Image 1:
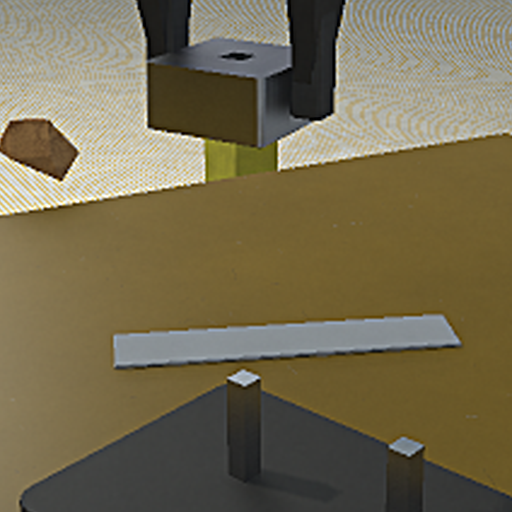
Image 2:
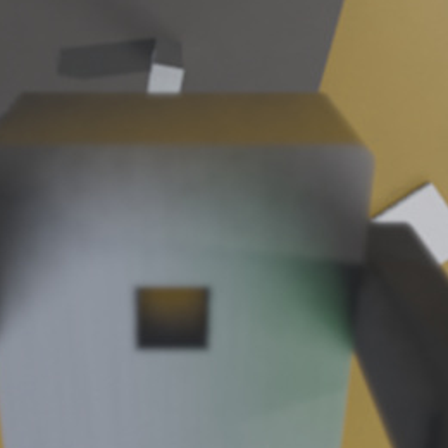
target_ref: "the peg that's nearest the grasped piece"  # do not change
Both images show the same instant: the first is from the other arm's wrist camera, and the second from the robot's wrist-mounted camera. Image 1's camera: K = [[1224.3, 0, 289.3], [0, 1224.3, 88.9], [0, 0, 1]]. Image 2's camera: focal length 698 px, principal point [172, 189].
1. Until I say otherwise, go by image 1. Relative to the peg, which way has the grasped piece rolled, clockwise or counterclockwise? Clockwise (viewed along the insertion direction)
Counterclockwise
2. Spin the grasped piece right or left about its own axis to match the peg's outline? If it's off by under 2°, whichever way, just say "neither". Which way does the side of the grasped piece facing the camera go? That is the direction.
Left
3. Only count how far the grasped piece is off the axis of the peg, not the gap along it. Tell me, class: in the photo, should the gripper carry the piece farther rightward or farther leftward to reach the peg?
It should carry it farther rightward.
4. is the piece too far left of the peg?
yes
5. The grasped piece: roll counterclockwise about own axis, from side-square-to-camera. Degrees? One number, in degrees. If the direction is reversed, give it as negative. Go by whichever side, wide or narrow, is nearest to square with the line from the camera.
-32
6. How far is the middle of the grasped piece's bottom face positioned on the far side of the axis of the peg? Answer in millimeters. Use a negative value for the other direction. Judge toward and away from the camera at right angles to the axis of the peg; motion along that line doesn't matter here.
1
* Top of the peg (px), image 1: [244, 377]
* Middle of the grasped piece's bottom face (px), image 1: [238, 122]
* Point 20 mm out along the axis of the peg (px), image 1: [243, 307]
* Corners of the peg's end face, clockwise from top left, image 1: [227, 378], [243, 369], [260, 377], [244, 386]
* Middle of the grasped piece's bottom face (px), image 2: [172, 235]
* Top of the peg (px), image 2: [165, 81]
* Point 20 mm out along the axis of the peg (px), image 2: [164, 109]
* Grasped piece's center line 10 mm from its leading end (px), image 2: [172, 280]
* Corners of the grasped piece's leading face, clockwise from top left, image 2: [11, 91], [333, 91], [308, 357], [35, 357]
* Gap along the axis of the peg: 70 mm
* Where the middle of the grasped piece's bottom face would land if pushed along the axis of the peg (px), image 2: [172, 81]
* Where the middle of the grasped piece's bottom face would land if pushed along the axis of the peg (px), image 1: [239, 376]
